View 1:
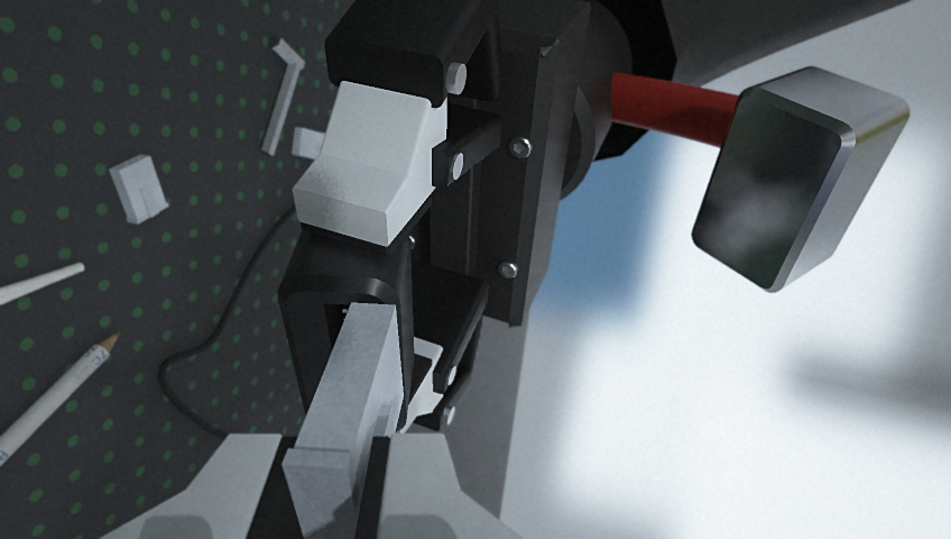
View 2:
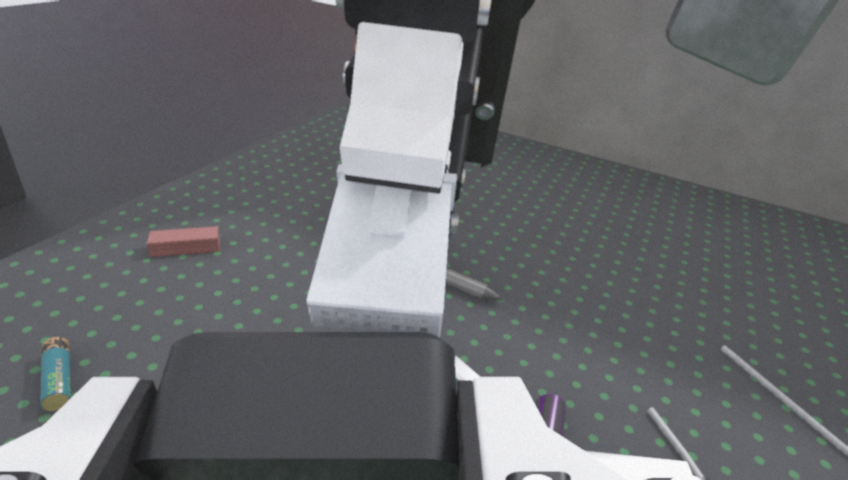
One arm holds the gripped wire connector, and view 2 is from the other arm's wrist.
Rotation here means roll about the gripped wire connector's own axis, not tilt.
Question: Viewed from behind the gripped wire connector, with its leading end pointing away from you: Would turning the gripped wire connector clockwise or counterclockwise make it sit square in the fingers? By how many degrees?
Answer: 0°
